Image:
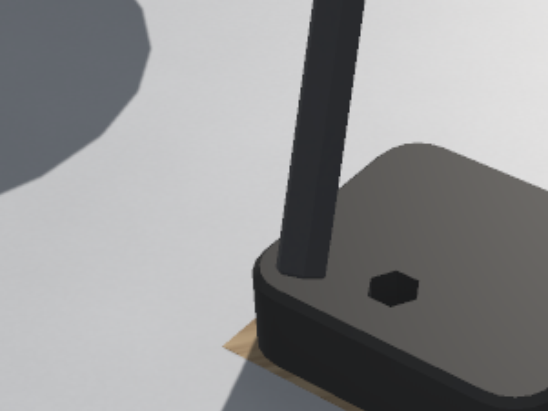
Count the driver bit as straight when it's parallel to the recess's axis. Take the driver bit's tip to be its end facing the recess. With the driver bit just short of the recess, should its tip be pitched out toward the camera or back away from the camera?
Back away from the camera

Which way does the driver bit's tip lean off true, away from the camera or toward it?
Toward

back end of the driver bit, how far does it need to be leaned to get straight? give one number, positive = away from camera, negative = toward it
-33.1°

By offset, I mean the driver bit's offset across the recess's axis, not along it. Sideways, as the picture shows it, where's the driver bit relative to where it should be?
Too far left

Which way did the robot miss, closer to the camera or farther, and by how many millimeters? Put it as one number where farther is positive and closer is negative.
-3.8 mm

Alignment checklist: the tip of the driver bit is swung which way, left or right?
left

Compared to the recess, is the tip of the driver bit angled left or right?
Left.
